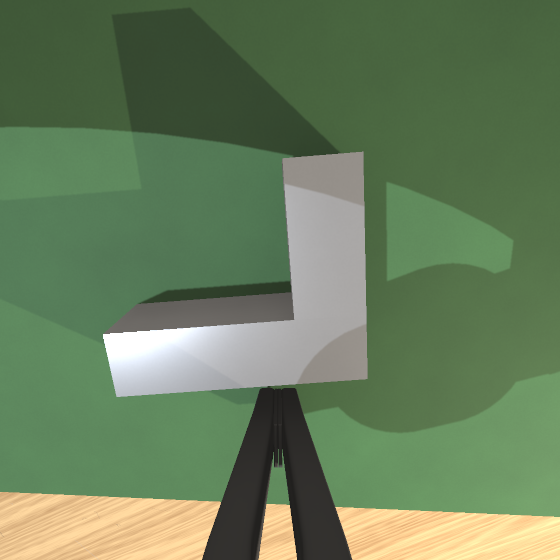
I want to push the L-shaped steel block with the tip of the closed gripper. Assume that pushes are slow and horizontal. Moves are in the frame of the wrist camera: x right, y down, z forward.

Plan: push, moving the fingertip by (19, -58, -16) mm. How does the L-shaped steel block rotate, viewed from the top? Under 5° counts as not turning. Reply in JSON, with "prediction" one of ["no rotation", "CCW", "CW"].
{"prediction": "CCW"}
